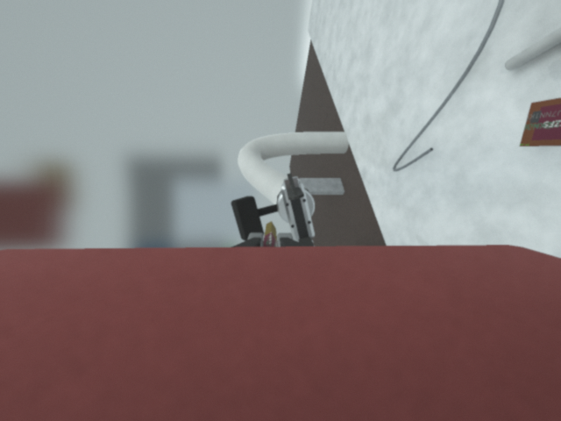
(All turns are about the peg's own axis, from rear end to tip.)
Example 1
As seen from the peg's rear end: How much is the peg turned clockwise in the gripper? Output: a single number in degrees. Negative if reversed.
-29

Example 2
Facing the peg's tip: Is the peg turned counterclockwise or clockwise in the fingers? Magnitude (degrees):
clockwise, 29°

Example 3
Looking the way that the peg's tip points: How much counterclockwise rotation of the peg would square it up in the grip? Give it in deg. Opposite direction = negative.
-29

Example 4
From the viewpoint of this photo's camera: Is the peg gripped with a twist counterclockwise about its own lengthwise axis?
yes
